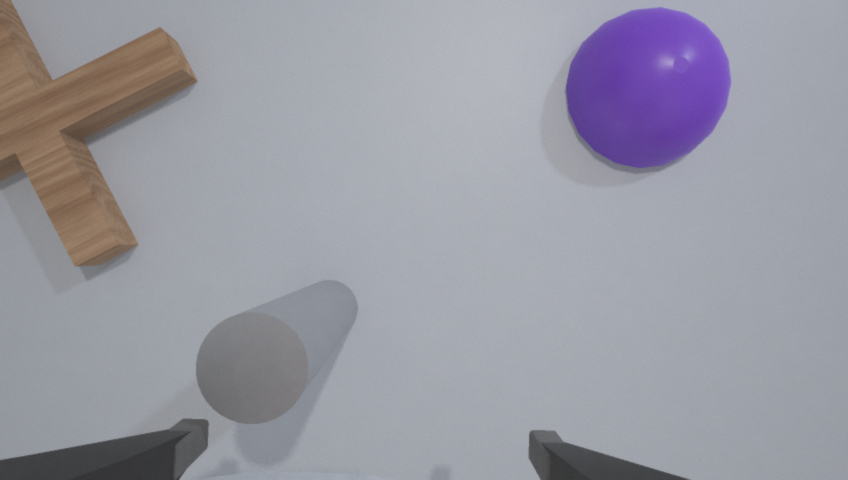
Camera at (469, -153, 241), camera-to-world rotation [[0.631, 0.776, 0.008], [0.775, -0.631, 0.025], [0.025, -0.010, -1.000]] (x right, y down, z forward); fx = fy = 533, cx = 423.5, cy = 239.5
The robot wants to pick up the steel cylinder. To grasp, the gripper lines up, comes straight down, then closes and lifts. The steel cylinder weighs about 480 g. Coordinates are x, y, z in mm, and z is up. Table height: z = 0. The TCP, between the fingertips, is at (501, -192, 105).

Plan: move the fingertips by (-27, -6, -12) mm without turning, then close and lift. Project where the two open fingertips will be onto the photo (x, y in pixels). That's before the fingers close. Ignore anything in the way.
(145, 354) and (441, 364)

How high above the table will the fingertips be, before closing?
94 mm

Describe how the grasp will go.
It's held firmly, and lifts cleanly.

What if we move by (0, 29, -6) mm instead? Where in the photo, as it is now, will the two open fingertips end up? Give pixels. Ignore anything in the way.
(302, 357) and (606, 367)

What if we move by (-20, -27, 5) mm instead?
(58, 450) and (395, 461)

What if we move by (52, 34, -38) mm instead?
(435, 450) and (680, 458)

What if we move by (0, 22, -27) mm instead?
(298, 357) and (562, 366)

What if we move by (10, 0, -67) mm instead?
(293, 392) and (507, 400)

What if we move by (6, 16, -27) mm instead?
(296, 382) and (561, 391)
